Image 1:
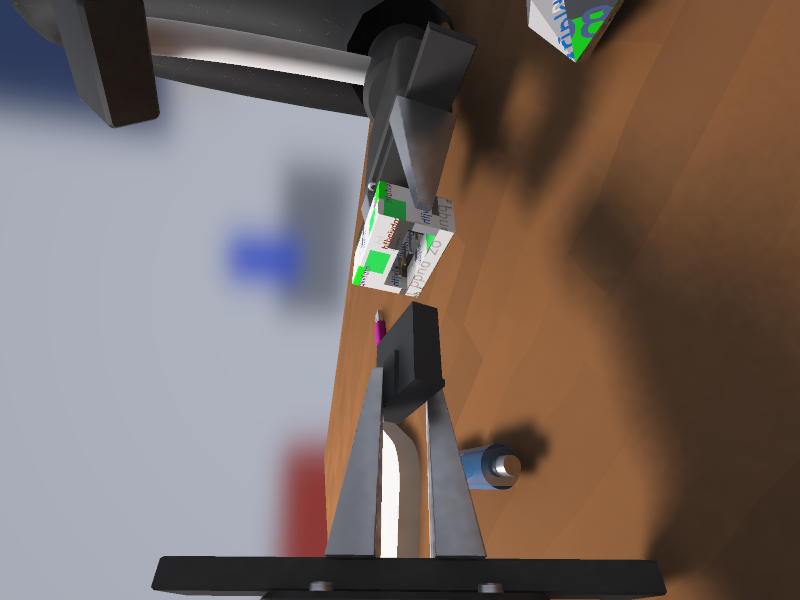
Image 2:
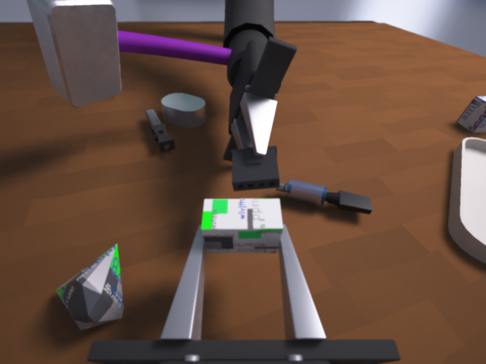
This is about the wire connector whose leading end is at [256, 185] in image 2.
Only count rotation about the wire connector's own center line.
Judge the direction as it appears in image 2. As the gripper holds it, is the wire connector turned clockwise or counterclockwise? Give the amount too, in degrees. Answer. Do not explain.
Counterclockwise, 26 degrees
